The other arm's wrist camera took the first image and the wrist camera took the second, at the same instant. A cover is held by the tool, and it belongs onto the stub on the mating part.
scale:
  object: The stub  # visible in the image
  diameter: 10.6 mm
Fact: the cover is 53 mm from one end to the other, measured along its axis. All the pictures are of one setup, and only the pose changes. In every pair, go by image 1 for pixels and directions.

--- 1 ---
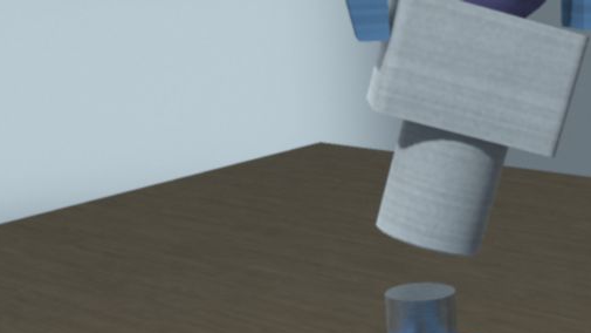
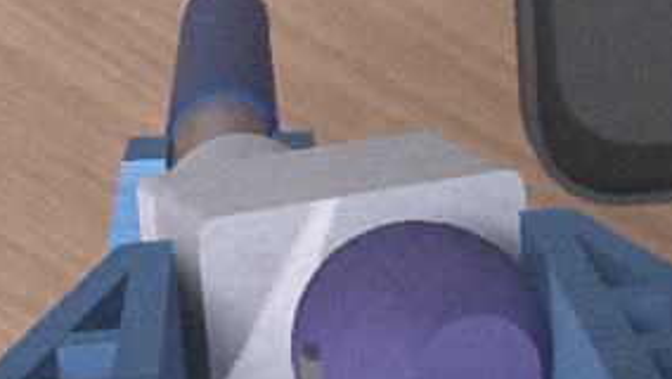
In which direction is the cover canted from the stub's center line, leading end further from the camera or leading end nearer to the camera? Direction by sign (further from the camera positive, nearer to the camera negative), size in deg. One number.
-1
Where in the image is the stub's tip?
[420, 291]
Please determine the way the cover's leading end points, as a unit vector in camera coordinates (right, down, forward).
[-0.26, 0.93, 0.25]

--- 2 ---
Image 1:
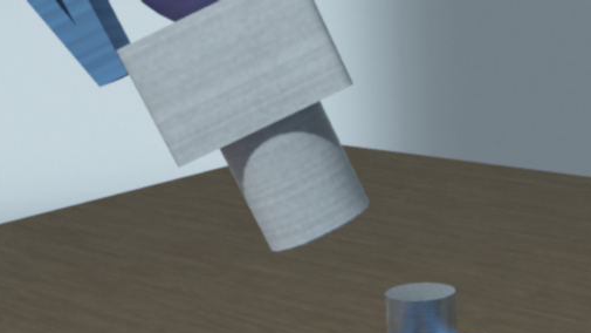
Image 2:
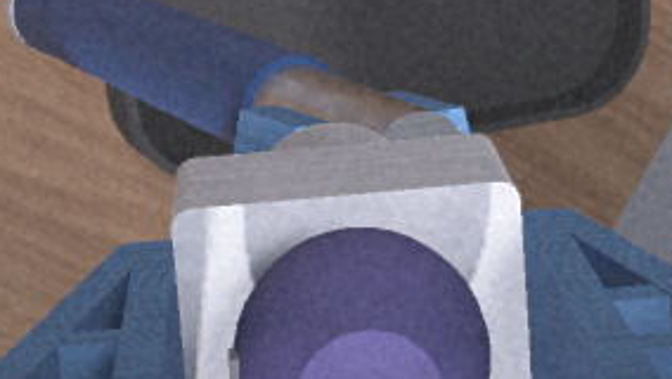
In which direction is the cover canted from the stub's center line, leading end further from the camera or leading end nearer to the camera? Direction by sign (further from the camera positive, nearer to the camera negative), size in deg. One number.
0
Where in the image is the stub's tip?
[420, 291]
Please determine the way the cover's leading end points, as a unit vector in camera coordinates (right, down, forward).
[0.41, 0.86, 0.29]

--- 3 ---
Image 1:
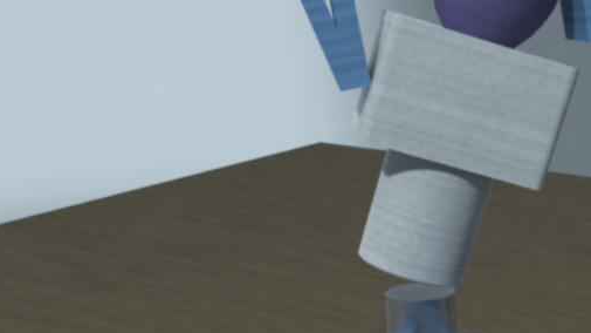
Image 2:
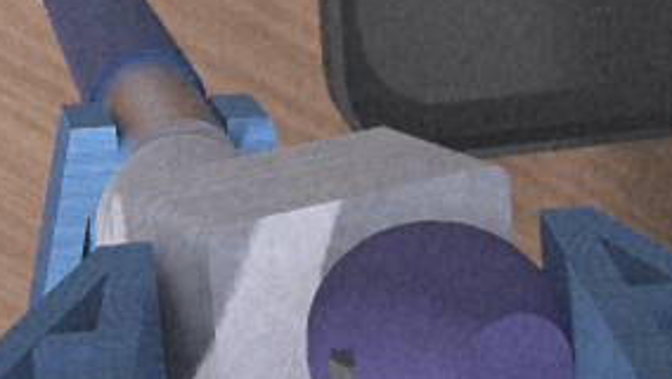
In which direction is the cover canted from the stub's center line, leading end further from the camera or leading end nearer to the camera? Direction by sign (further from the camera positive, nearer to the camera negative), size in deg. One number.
0
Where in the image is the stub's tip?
[420, 291]
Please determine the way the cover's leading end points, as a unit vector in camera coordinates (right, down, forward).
[-0.28, 0.93, 0.25]

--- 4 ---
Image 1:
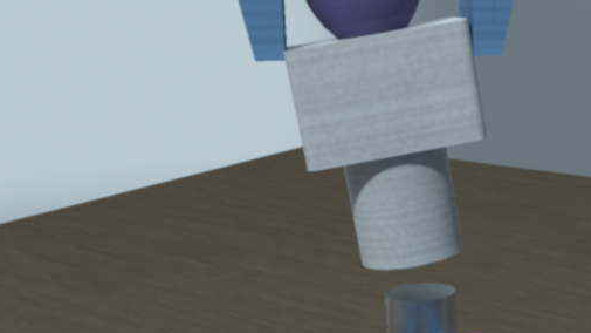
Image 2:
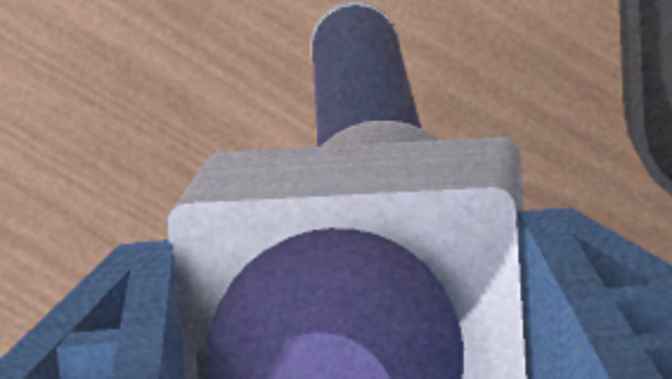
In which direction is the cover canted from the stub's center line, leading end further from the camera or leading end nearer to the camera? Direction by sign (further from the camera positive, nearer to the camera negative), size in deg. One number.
0
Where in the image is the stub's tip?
[420, 291]
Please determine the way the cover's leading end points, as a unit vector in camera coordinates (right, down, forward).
[0.17, 0.94, 0.29]

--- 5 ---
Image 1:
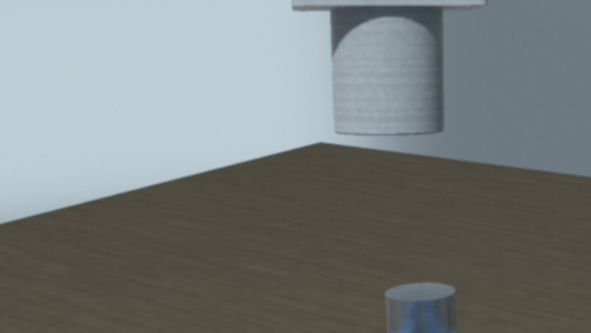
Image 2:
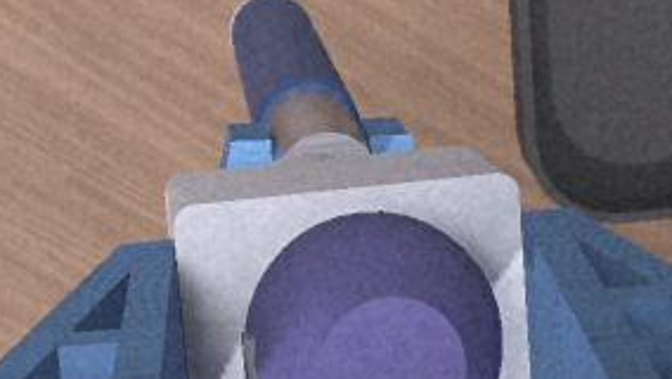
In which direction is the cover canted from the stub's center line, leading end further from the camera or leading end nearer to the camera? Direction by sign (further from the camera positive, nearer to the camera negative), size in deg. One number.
-3
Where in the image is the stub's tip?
[420, 291]
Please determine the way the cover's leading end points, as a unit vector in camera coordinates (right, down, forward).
[0.01, 0.97, 0.23]

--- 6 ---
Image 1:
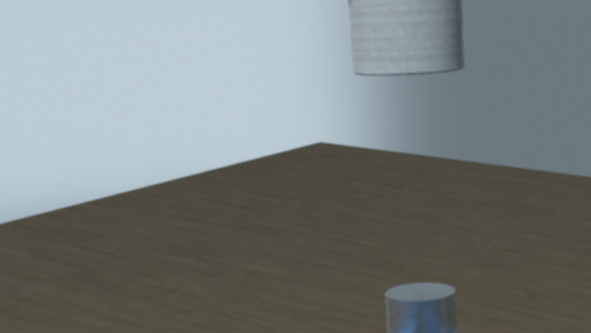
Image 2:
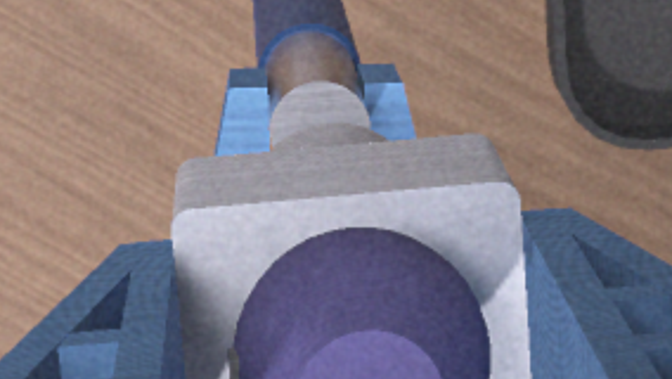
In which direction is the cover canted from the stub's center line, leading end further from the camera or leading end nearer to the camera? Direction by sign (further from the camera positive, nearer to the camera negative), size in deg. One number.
0
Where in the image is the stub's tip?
[420, 291]
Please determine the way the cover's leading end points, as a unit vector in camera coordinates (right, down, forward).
[0.04, 0.96, 0.28]
